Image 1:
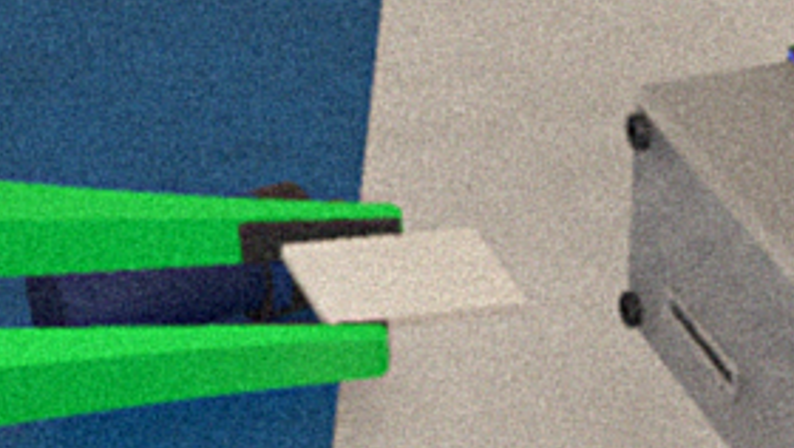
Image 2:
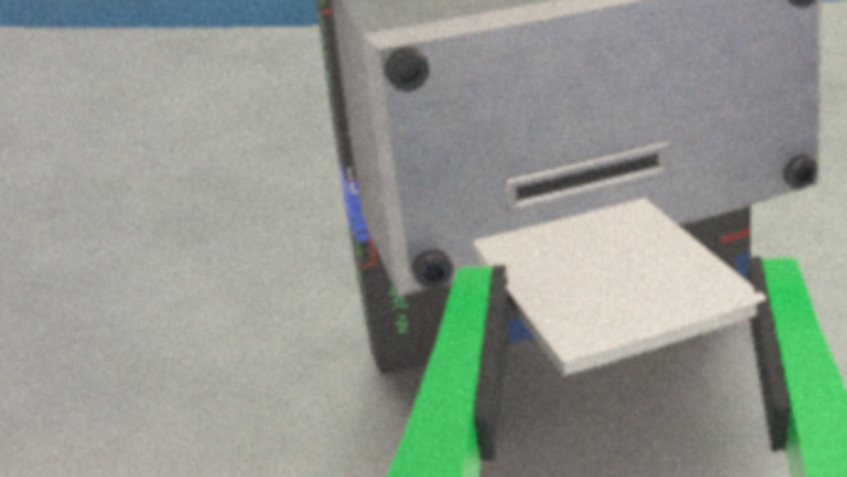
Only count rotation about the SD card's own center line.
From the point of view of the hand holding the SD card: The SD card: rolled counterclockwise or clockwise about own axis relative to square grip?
counterclockwise
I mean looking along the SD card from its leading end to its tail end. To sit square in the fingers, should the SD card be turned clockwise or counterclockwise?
counterclockwise
